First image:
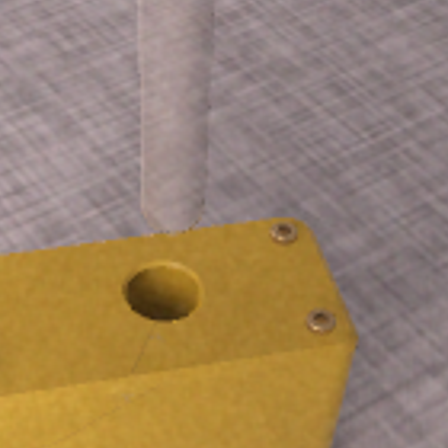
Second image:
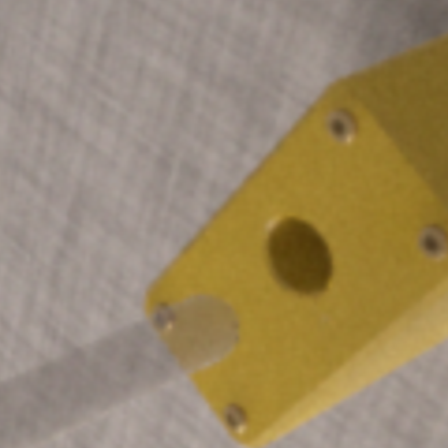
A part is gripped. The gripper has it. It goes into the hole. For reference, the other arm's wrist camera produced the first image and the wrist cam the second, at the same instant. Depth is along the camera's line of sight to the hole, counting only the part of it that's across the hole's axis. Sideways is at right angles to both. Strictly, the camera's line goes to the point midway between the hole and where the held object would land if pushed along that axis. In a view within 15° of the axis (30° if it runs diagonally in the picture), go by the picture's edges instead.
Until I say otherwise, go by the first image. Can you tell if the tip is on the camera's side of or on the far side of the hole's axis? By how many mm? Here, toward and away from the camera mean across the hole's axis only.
3 mm to the camera's side
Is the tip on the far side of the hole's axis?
no
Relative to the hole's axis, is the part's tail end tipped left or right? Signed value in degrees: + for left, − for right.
1
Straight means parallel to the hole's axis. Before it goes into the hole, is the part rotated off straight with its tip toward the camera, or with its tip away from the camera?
It's rotated with its tip toward the camera.
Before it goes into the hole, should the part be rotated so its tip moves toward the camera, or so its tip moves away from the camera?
It should be rotated so its tip moves away from the camera.
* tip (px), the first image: (172, 225)
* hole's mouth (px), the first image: (163, 290)
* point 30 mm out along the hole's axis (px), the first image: (171, 132)
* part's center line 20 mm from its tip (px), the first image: (175, 105)
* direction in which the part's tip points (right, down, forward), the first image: [-0.01, 0.68, 0.73]
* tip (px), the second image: (228, 317)
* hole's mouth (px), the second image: (296, 257)
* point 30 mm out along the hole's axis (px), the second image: (140, 335)
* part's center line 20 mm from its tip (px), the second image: (113, 370)
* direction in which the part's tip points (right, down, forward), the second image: [0.80, -0.29, 0.52]
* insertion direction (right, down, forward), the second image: [0.78, -0.30, 0.54]
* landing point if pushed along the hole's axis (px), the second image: (310, 275)
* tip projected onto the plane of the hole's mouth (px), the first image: (167, 305)
